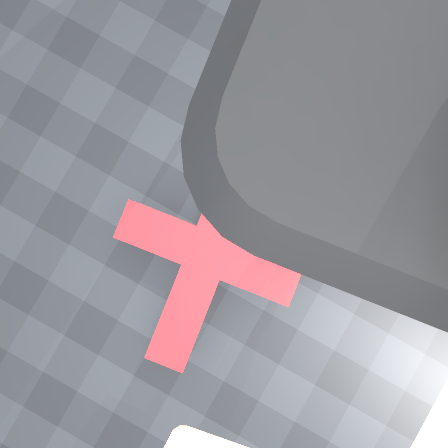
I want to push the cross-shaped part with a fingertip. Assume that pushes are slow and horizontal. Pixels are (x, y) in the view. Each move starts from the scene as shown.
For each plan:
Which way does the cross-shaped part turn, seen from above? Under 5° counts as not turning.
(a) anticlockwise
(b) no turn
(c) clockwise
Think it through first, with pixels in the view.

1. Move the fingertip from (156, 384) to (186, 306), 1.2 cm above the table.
Center of mass: (209, 251)
The line of the push goes through the center of mass.
That leaves almost no lever to turn it.
Answer: b

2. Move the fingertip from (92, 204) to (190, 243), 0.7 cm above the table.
Center of mass: (209, 251)
The line of the push goes through the center of mass.
That leaves almost no lever to turn it.
Answer: b
